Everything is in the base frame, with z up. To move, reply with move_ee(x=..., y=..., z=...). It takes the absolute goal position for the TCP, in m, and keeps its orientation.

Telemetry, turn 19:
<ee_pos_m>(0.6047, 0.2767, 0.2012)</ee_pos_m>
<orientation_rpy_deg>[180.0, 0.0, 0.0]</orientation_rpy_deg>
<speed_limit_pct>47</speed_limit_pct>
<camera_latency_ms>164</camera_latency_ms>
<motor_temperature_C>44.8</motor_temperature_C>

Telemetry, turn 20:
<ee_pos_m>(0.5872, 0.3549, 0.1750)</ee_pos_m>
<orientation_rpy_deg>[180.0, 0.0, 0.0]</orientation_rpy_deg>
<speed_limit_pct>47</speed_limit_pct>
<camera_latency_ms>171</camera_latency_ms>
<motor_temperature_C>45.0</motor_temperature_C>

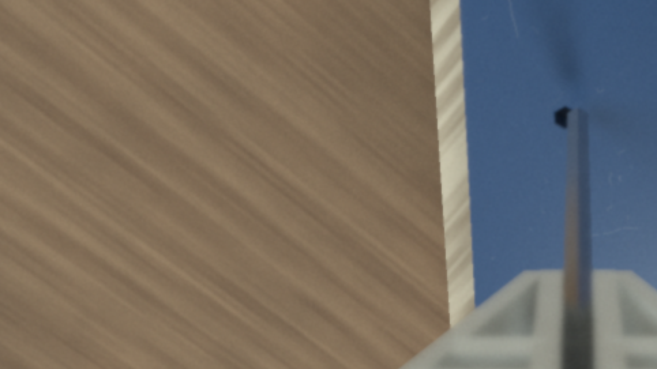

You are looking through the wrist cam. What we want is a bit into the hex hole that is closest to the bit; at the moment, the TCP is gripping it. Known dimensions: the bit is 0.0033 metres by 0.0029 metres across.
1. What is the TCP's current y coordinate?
0.3549 m

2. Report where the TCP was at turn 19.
(0.6047, 0.2767, 0.2012)

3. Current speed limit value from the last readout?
47%
